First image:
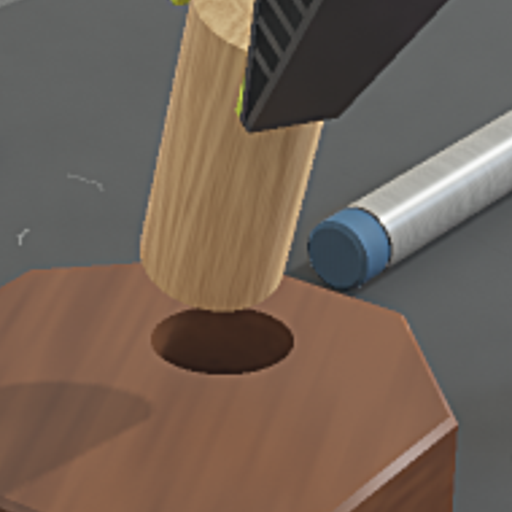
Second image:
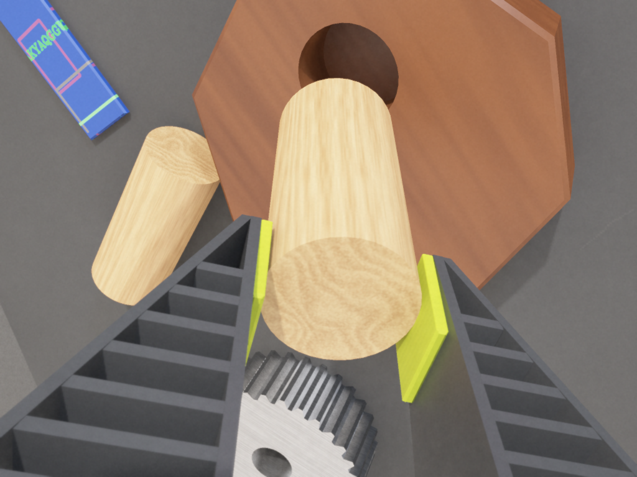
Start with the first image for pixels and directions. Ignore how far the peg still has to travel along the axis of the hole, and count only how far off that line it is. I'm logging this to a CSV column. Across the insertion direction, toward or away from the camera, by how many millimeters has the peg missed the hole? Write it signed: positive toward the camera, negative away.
6.7
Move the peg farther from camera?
Yes
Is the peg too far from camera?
No
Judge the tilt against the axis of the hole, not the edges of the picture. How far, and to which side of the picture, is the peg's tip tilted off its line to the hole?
9° to the left
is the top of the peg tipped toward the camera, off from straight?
yes
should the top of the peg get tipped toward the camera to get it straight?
no
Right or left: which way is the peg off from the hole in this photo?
It's off to the left.
